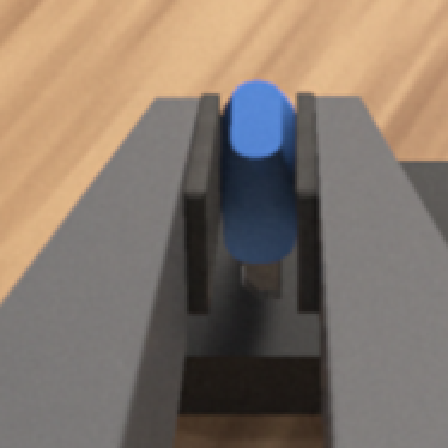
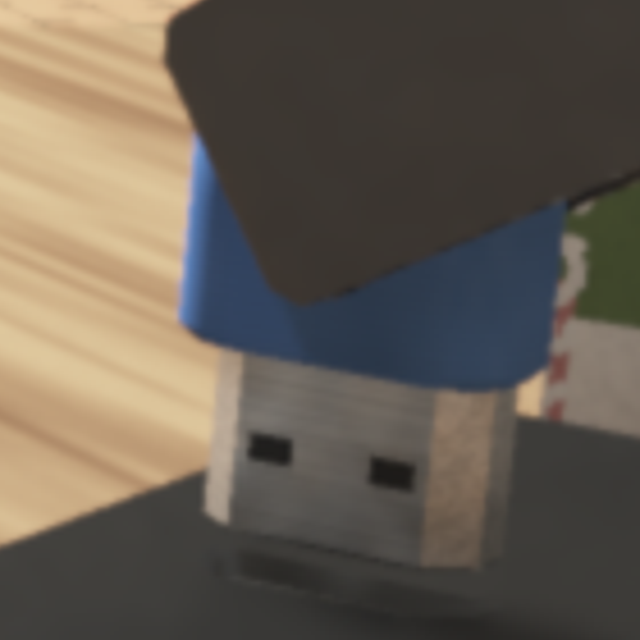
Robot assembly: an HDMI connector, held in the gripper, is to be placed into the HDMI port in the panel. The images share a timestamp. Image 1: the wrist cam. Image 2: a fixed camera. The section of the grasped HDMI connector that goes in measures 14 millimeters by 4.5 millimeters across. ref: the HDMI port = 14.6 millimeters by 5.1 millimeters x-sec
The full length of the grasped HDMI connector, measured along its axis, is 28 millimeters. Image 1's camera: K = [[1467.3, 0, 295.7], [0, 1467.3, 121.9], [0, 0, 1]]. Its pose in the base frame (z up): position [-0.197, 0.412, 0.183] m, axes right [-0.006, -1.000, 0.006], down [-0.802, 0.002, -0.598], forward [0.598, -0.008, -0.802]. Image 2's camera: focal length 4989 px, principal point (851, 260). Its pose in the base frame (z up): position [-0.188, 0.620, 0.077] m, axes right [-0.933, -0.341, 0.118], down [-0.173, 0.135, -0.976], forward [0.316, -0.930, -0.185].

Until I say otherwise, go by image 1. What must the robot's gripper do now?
It's lined up and straight, so push it straight in.
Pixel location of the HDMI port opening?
(262, 251)
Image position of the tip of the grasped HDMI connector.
(262, 244)
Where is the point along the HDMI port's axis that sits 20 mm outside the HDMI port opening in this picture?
(260, 164)
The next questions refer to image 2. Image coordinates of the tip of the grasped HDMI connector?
(343, 542)
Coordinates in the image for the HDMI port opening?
(334, 585)
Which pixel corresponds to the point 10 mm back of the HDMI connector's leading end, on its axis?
(364, 331)
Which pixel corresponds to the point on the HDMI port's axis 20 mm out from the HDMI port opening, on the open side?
(378, 161)
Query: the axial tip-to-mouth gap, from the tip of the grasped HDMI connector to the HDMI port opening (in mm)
2.1
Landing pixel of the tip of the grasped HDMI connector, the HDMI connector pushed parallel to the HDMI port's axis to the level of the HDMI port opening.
(339, 585)
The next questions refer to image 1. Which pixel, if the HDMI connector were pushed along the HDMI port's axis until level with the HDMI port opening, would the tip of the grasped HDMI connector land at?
(262, 253)
